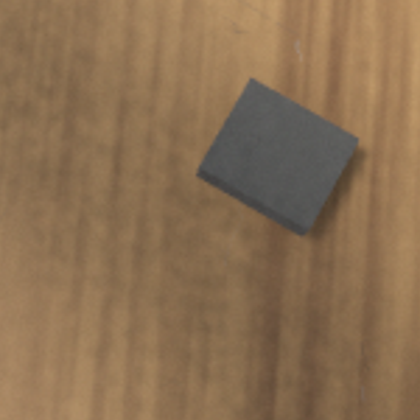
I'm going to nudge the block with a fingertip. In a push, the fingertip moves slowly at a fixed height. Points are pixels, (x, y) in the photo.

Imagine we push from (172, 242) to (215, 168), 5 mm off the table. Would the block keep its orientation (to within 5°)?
No.
